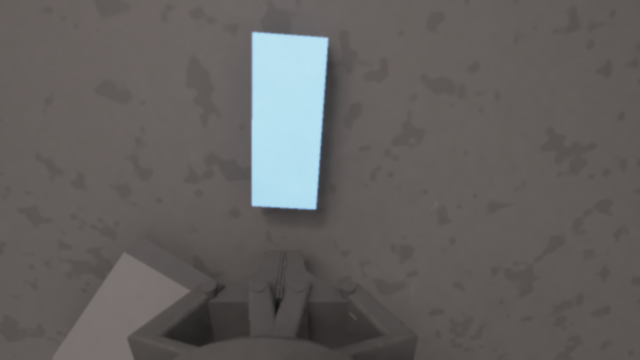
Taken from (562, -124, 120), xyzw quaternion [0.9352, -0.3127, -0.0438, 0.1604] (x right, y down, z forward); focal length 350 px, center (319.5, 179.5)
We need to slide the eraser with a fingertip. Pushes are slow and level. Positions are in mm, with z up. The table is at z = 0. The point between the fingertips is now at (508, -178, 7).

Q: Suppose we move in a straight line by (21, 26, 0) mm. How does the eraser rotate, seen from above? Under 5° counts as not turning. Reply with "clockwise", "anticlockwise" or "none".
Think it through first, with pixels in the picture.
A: The push goes from (285, 271) to (286, 189).
In the picture, it goes mostly up.
The center of mass is at (288, 124).
The push's line passes through the center of mass.
Pushing up, through the center of mass, slides it with almost no turn.
Answer: none
